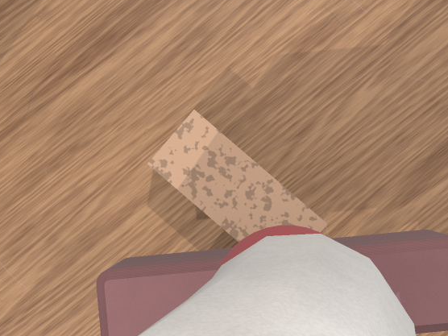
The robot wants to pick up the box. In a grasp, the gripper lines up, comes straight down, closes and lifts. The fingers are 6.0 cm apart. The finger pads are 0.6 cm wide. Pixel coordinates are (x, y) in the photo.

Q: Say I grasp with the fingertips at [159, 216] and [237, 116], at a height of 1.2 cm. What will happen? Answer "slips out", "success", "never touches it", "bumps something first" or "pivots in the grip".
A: success
